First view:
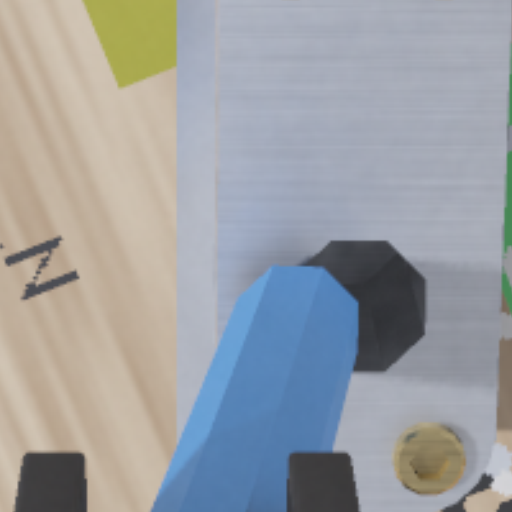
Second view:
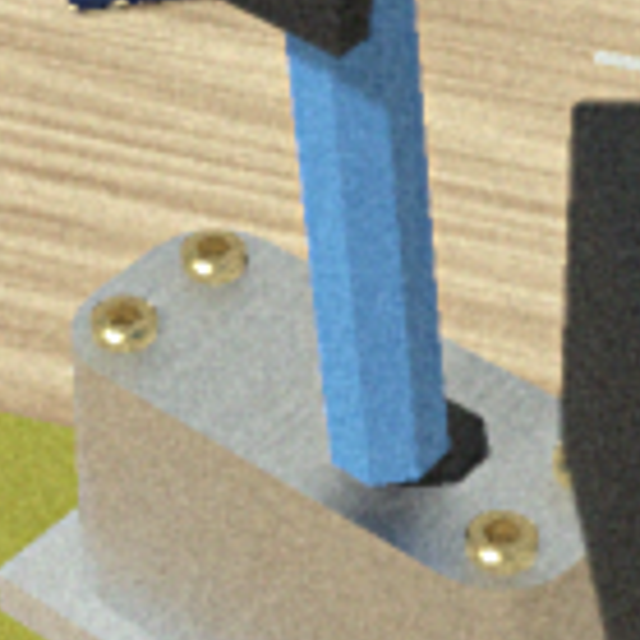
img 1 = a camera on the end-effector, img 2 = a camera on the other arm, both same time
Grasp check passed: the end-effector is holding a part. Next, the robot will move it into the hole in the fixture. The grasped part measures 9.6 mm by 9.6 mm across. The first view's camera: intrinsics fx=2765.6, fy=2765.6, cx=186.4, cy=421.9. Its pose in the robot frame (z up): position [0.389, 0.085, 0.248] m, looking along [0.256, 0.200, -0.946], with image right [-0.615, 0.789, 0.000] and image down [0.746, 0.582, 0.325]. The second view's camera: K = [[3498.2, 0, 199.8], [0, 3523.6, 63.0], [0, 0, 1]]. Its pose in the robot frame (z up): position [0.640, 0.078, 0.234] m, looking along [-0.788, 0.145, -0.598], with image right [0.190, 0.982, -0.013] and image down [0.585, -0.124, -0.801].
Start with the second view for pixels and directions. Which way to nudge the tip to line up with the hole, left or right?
Right
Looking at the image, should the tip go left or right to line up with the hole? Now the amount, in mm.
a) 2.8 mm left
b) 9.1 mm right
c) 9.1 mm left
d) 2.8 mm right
d
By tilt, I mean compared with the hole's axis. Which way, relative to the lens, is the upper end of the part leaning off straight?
Toward the lens
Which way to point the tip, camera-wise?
Toward the camera.
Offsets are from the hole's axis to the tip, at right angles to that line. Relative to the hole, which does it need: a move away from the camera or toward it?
away
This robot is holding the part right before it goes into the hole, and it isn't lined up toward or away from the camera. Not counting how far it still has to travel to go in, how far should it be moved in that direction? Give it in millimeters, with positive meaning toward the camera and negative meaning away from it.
-4.1 mm
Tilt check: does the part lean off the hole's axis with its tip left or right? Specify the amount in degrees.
Right, 4°
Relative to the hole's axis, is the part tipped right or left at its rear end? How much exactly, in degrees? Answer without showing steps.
Left, 4°
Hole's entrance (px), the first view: (357, 307)
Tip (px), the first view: (297, 324)
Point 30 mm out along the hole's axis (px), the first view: (382, 428)
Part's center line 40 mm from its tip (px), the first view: (239, 501)
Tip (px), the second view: (387, 437)
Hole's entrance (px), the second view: (421, 440)
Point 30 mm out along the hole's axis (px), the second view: (431, 157)
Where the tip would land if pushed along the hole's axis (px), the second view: (386, 473)
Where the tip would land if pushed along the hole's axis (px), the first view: (295, 310)
